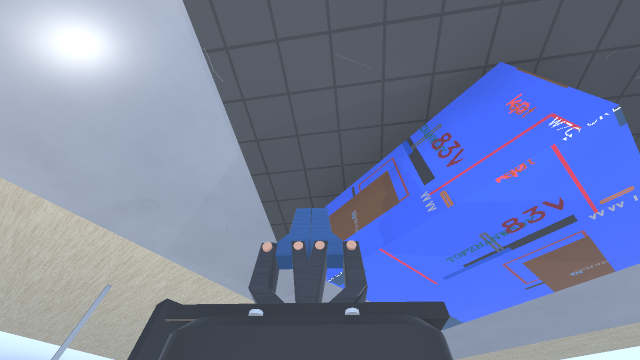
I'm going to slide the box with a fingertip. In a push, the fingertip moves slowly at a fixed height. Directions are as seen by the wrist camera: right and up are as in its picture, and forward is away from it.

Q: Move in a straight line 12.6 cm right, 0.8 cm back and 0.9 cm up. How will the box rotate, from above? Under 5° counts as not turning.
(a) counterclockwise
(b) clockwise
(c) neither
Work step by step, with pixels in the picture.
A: The push goes from (312, 215) to (536, 201).
In the picture, it goes mostly right.
The center of mass is at (462, 223). Projected to the push's height, it's at (481, 254).
The push's line passes above the center of mass.
Pushing right, above the center of mass, turns it clockwise.
Answer: b
